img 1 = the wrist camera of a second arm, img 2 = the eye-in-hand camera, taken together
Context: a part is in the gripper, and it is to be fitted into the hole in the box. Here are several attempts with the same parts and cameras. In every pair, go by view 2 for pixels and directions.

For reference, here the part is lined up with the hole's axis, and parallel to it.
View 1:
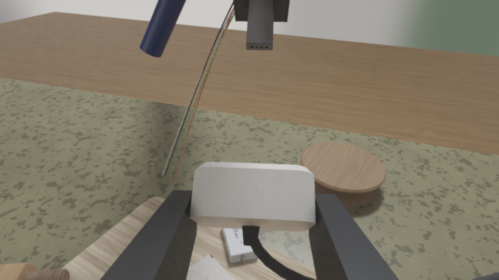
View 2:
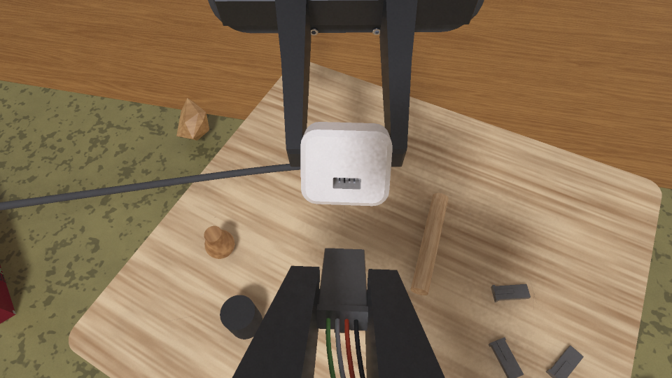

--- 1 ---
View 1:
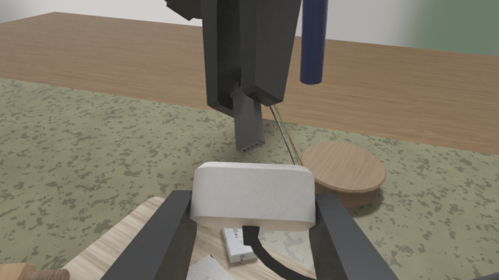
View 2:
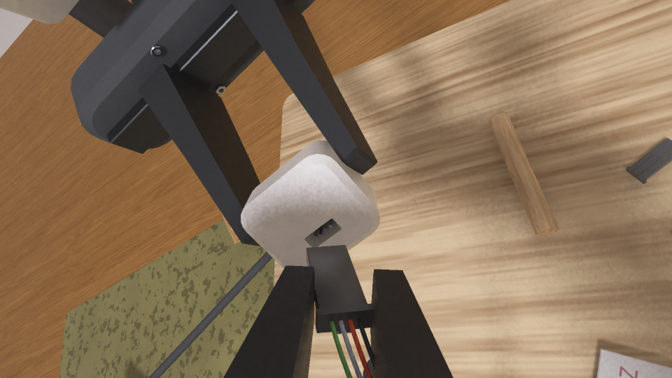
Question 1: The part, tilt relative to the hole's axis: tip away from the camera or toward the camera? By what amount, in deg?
Toward, 1°

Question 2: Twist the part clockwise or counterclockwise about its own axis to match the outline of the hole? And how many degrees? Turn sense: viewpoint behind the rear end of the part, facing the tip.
Counterclockwise, 41°

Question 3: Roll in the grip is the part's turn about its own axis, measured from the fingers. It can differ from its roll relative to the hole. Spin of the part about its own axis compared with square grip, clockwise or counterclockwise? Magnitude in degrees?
0°

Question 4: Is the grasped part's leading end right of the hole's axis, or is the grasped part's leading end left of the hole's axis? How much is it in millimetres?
Right, 1.4 mm
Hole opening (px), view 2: (322, 233)
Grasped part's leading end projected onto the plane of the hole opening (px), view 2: (327, 232)

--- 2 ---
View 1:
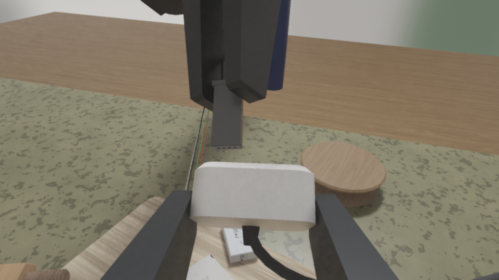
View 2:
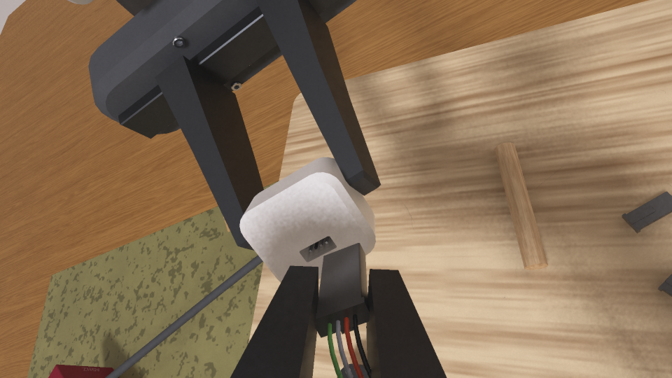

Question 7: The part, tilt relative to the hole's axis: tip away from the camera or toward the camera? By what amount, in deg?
Away, 2°

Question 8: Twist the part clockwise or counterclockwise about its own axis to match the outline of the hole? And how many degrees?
Counterclockwise, 8°

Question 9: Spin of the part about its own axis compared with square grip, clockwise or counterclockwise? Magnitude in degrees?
Counterclockwise, 26°

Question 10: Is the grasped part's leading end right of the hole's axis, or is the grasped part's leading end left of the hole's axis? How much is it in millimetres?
Right, 7.9 mm
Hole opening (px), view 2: (317, 249)
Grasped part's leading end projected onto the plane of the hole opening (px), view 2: (346, 235)

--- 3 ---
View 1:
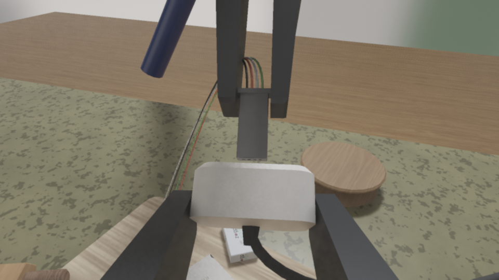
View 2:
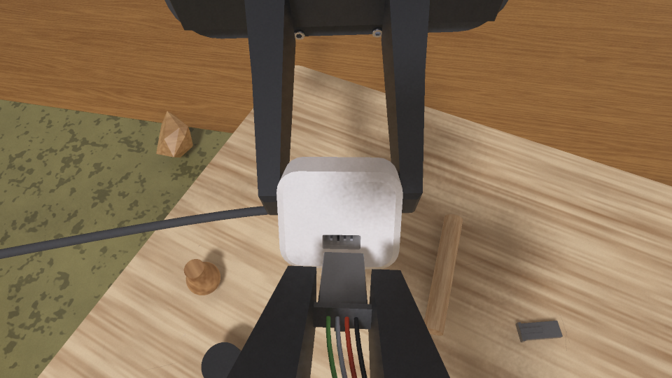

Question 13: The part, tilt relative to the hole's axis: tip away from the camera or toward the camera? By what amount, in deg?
Away, 4°

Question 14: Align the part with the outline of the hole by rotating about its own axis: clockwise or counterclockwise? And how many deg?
Counterclockwise, 1°

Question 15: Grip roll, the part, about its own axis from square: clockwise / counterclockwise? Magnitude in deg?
0°

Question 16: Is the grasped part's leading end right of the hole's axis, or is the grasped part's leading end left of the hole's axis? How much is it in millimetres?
Right, 0.9 mm
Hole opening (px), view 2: (341, 242)
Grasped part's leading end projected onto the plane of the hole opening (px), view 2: (344, 246)

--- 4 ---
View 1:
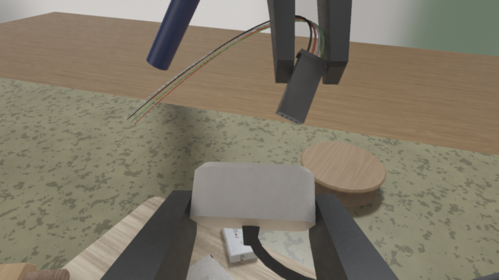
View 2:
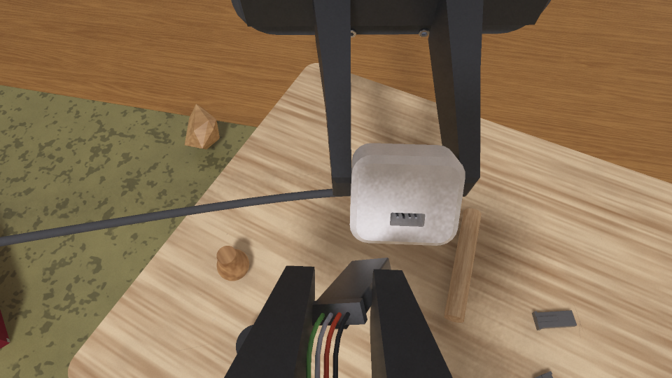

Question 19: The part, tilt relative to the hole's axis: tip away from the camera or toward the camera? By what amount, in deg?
Away, 12°

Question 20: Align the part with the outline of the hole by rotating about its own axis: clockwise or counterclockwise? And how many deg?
Clockwise, 17°

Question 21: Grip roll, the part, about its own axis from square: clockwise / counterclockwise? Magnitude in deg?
Counterclockwise, 16°

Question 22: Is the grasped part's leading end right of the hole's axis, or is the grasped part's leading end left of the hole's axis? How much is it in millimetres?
Left, 12.9 mm
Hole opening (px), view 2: (407, 219)
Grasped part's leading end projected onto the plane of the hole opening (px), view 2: (368, 225)
